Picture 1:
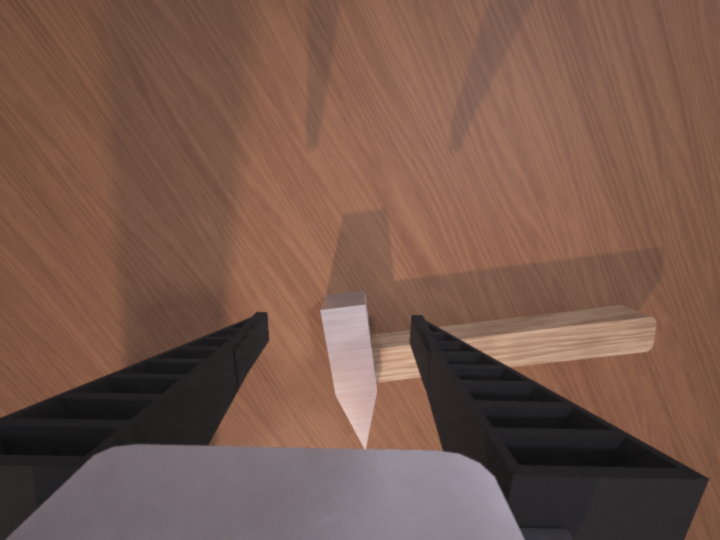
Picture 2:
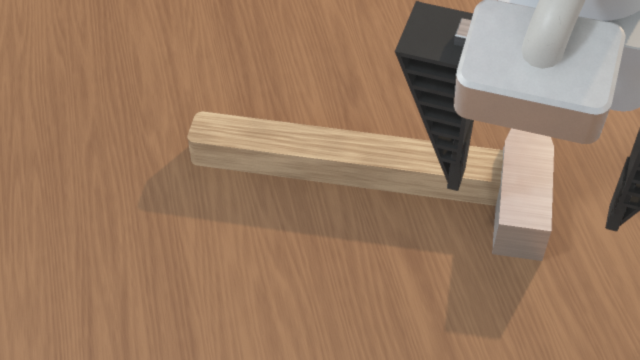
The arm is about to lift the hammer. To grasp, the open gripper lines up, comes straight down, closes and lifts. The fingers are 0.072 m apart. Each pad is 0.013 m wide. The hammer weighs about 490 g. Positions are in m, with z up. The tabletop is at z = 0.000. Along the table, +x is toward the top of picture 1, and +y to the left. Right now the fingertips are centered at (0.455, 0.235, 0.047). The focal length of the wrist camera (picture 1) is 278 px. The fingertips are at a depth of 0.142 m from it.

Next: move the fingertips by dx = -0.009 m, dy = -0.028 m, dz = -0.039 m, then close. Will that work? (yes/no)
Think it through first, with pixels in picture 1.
Open fingertips: (331, 313) and (441, 315)
Their height above the table: 0.008 m
Way in: a finger hits the hammer at (327, 337).
Answer: no

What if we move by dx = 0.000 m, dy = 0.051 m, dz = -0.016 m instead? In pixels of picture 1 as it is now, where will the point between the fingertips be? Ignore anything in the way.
(251, 315)
